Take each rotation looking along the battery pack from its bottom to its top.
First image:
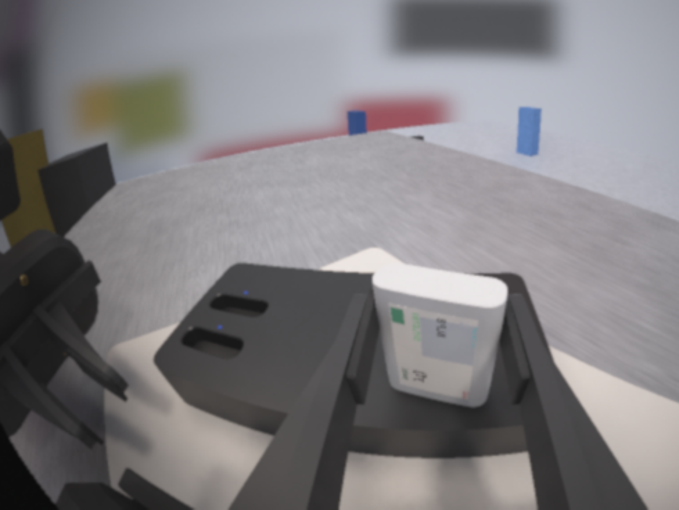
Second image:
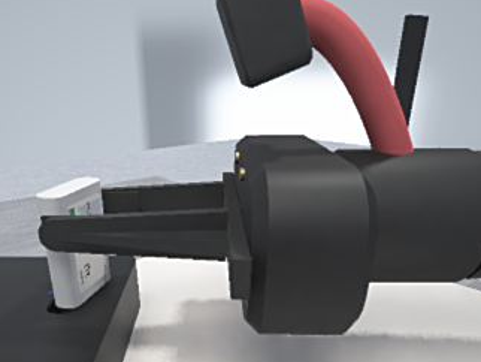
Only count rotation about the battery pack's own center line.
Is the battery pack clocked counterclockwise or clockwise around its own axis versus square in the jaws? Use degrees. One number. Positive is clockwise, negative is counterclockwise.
-16

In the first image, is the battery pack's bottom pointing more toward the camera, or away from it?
away
